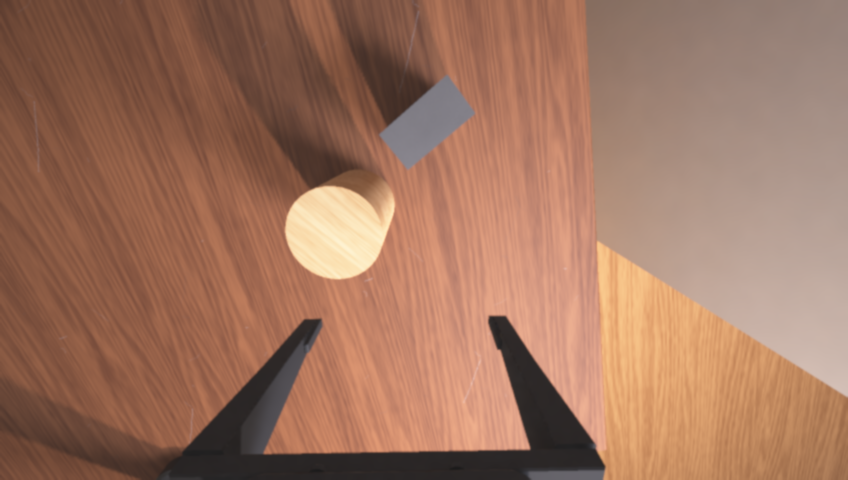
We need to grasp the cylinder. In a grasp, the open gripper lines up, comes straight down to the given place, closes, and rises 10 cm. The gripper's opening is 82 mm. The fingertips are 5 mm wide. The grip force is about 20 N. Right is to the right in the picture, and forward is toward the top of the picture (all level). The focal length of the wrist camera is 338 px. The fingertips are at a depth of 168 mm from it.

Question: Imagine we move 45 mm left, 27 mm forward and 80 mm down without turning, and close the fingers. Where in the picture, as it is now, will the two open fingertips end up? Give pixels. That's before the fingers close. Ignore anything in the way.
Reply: (286, 226) and (404, 224)

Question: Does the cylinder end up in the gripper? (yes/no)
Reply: yes

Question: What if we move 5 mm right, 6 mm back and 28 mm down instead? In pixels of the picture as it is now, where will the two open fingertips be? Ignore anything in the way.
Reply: (346, 305) and (487, 302)

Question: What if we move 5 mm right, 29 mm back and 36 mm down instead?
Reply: (351, 331) and (483, 329)

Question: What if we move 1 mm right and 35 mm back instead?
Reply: (331, 380) and (487, 377)

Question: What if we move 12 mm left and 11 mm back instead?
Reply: (300, 340) and (463, 337)
